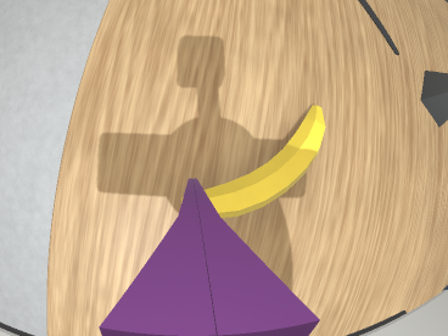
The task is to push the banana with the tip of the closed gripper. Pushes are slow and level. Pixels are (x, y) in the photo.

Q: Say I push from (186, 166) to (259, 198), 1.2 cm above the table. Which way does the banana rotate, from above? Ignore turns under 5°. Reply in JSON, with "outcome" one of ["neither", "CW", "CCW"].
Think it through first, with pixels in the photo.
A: In the photo, it goes mostly right.
The center of mass is at (272, 171).
The push's line passes below the center of mass.
Pushing right, below the center of mass, turns it counterclockwise.
Answer: {"outcome": "CCW"}
